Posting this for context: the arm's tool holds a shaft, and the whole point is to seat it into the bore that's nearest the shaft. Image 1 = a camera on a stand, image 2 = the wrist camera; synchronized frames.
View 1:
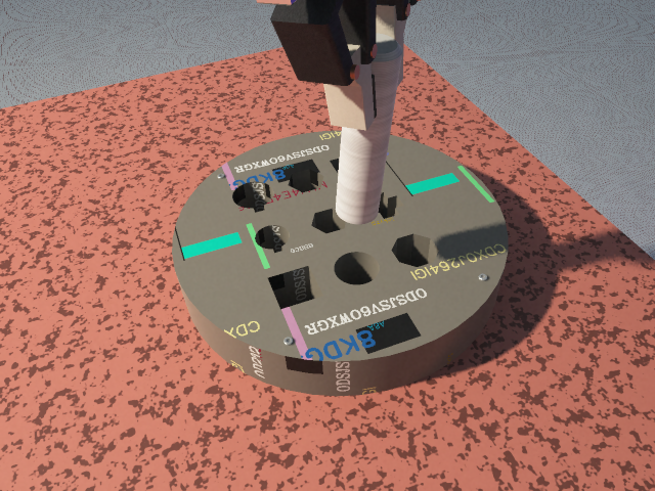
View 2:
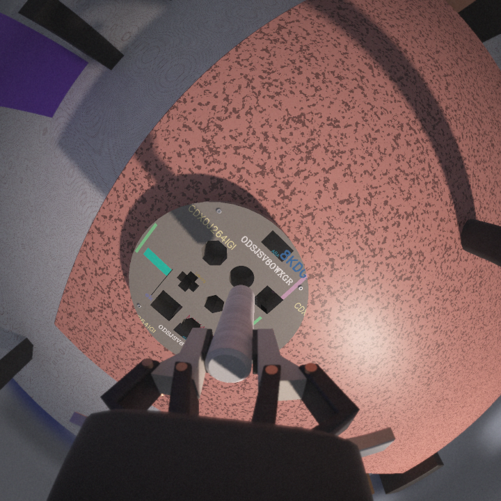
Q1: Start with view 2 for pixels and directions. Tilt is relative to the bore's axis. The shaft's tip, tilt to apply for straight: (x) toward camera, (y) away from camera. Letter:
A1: x
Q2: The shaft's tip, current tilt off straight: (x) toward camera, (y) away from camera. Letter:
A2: y
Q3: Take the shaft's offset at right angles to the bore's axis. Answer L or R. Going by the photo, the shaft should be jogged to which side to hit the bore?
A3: L
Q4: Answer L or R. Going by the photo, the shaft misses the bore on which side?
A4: R
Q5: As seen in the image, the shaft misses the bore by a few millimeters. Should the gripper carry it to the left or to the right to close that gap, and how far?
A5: To the left, 2 mm
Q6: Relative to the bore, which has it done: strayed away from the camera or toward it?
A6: toward
